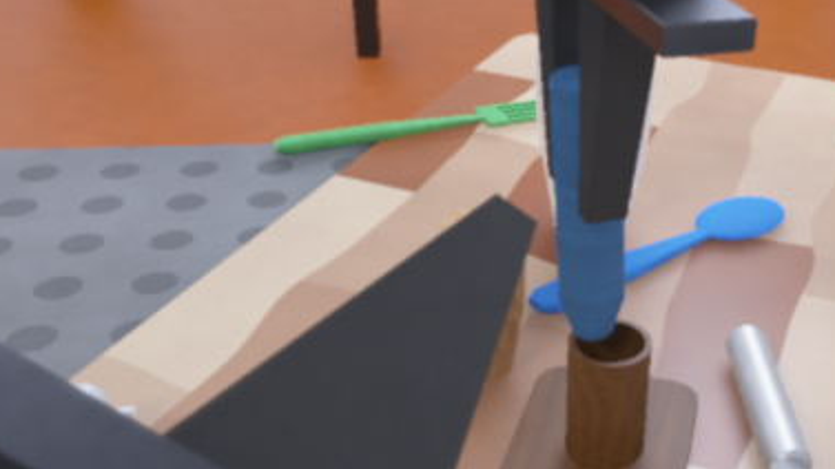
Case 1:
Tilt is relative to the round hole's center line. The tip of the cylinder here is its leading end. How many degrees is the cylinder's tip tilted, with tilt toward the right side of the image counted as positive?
3°
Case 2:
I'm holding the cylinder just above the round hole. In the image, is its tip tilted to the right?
Yes
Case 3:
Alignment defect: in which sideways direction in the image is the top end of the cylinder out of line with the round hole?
Left
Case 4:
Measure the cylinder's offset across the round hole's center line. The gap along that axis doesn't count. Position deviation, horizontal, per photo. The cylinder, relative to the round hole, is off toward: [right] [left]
Left
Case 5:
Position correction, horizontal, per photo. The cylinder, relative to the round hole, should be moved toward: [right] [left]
Right
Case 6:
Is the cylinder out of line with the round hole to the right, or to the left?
left
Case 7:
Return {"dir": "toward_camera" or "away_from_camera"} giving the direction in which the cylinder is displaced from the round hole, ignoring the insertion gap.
{"dir": "away_from_camera"}
